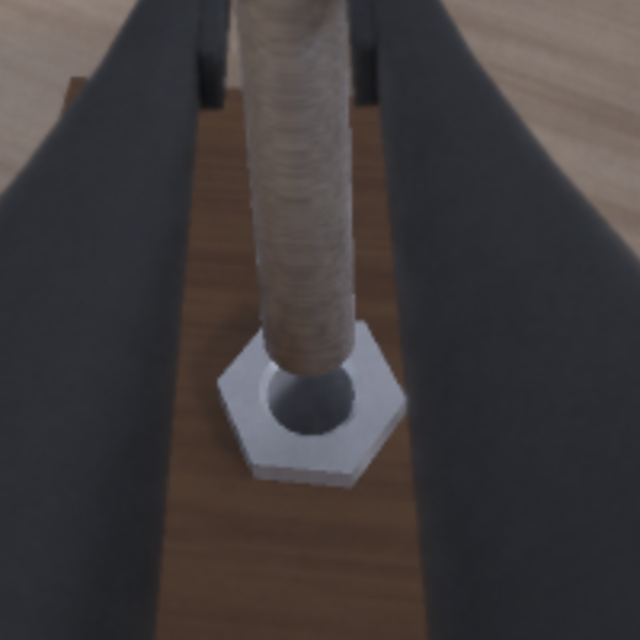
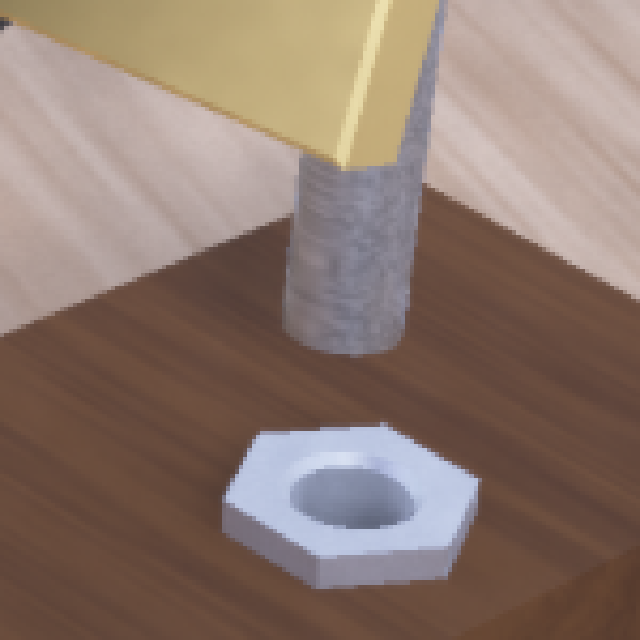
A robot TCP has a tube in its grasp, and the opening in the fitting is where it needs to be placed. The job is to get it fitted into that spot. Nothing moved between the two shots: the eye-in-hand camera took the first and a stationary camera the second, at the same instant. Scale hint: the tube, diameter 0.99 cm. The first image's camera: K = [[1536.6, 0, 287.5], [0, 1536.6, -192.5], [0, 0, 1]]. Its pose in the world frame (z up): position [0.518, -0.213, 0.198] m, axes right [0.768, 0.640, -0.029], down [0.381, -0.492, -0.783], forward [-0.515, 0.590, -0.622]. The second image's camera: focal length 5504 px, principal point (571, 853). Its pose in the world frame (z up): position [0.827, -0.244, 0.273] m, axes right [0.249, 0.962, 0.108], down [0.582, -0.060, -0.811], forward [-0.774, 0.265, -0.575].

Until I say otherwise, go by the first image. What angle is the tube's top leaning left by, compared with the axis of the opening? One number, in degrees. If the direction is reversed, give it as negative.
1

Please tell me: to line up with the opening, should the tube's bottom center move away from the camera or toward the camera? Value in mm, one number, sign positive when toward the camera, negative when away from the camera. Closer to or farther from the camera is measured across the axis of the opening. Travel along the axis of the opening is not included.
-4.0

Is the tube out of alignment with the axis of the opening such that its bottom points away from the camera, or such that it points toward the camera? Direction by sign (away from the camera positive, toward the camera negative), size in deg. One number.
-4

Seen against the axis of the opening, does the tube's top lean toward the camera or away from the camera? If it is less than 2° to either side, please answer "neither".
Away
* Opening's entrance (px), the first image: (310, 390)
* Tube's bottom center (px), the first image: (309, 336)
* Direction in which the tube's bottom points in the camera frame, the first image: [0.04, 0.82, 0.57]
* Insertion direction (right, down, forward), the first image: [0.03, 0.78, 0.62]
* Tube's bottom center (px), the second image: (341, 326)
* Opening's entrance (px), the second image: (352, 489)
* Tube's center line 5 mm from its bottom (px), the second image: (348, 270)
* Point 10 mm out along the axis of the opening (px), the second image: (363, 385)
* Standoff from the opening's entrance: 17.2 mm
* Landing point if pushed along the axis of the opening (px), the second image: (324, 508)
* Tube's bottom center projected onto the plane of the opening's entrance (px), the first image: (312, 422)
